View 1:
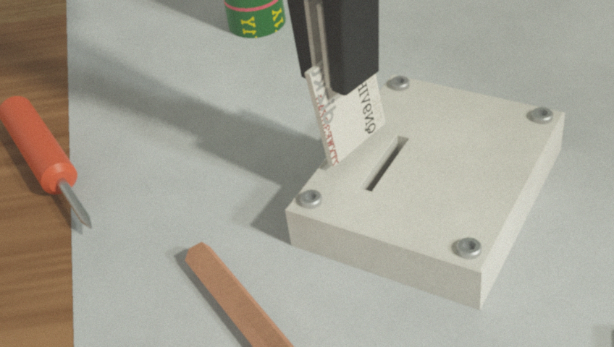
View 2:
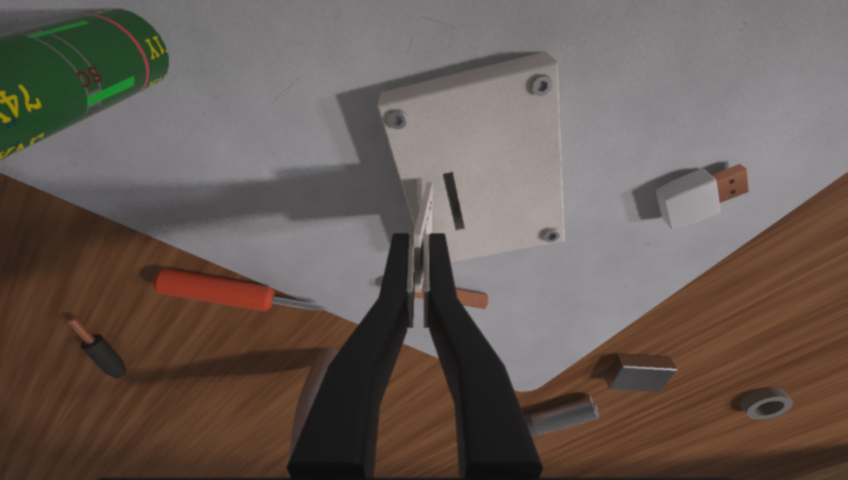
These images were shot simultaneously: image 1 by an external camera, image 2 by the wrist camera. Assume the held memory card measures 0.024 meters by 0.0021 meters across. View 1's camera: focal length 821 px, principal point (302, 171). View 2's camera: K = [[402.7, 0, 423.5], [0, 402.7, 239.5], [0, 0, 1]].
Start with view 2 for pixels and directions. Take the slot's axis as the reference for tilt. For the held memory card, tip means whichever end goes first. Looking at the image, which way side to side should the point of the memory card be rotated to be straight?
Left
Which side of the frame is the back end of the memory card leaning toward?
Left
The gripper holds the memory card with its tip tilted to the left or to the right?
The tip is tilted to the right.
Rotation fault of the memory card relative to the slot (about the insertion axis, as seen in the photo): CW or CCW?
CW
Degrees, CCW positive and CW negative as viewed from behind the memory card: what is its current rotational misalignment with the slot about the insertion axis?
-13°
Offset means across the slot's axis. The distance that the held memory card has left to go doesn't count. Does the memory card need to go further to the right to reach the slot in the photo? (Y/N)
Y
